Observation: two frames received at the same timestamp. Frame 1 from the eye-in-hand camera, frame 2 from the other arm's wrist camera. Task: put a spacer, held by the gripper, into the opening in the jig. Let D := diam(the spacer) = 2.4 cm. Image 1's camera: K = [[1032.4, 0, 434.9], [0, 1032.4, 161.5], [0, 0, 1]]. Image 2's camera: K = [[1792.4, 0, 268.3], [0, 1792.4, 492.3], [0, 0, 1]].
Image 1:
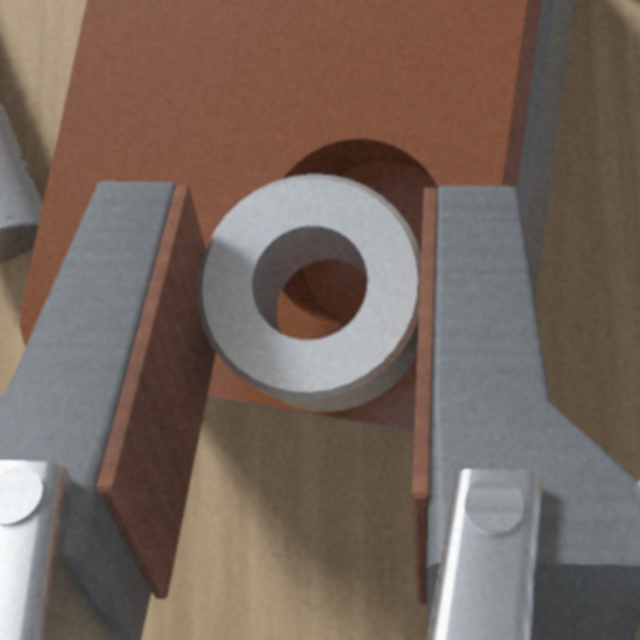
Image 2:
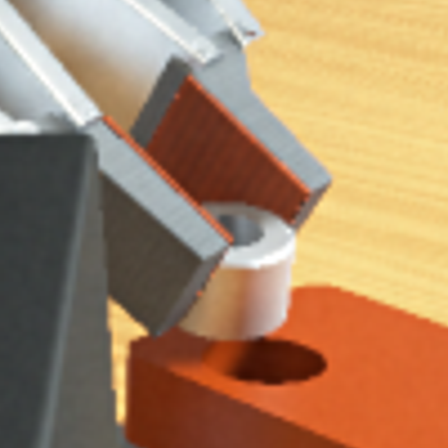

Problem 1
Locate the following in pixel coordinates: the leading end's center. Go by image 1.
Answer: [328, 309]

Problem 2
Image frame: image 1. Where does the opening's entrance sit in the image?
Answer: [354, 230]

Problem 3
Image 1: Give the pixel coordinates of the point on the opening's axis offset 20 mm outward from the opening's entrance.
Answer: [310, 207]

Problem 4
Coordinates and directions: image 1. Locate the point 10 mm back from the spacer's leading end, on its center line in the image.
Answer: [317, 293]

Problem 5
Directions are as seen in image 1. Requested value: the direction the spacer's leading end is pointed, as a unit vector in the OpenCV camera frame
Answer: [0.01, 0.31, 0.95]

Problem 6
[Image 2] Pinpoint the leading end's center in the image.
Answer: [225, 306]

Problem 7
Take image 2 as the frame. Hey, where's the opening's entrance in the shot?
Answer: [263, 359]

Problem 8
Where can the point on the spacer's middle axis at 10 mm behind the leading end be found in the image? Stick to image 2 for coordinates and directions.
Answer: [229, 261]

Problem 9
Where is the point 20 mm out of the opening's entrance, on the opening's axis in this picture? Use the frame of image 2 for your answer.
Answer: [271, 260]

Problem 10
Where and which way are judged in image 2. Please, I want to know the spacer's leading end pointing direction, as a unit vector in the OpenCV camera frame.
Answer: [-0.08, 0.80, 0.60]

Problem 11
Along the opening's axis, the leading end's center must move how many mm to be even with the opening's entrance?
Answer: 8 mm

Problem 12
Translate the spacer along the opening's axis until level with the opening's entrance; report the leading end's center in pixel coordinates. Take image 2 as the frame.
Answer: [223, 344]

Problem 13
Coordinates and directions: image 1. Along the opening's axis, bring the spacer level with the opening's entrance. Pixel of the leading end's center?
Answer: [344, 312]

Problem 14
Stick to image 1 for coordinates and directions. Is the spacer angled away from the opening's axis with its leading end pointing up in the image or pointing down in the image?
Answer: down

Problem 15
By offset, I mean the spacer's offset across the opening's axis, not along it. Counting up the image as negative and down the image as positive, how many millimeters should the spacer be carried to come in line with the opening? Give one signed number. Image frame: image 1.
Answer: -10 mm

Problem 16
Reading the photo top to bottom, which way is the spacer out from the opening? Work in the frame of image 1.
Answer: Toward the bottom

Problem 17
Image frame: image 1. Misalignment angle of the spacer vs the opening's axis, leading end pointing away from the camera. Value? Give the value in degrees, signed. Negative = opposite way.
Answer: 6

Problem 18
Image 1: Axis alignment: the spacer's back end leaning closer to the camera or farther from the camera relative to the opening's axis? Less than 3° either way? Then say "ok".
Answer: closer
